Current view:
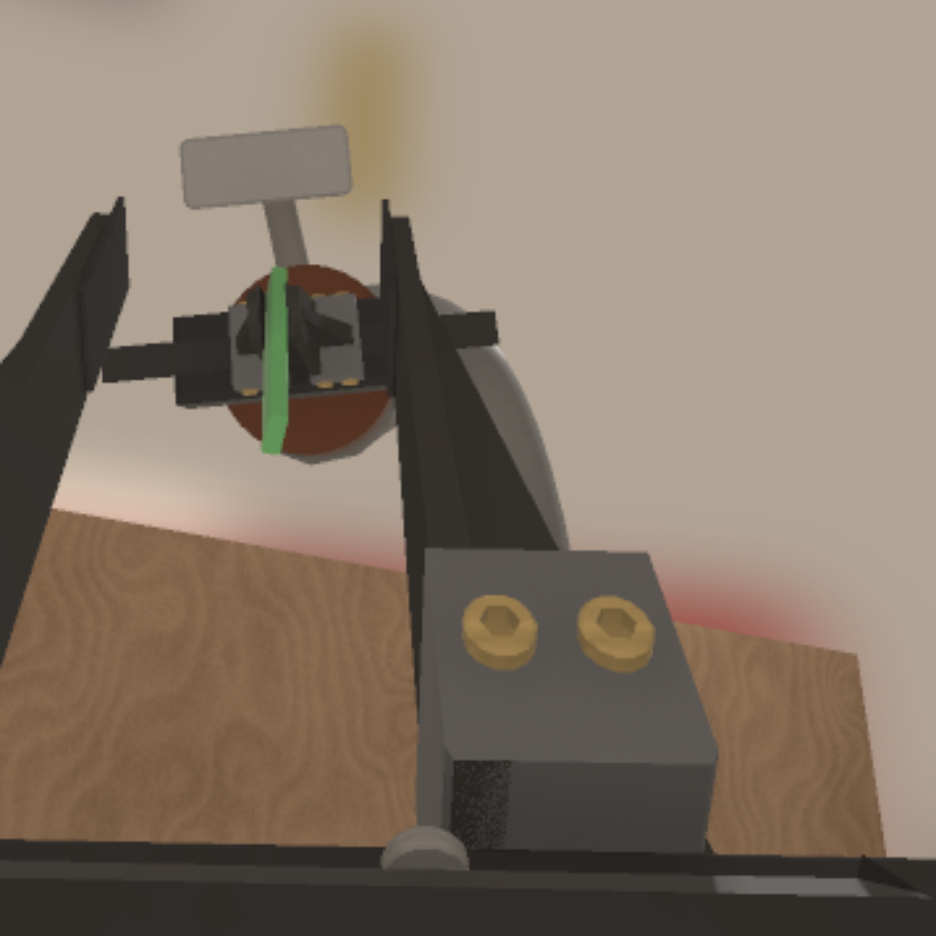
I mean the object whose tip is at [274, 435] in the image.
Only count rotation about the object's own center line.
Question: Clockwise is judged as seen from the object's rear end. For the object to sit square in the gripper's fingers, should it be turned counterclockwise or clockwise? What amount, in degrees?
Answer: clockwise, 18°
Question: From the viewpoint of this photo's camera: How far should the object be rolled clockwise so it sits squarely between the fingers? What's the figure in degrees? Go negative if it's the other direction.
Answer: -18
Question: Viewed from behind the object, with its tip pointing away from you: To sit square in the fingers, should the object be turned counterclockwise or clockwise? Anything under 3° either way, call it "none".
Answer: clockwise
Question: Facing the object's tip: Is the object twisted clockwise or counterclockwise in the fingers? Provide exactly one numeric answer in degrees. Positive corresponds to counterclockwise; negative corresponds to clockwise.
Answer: -18
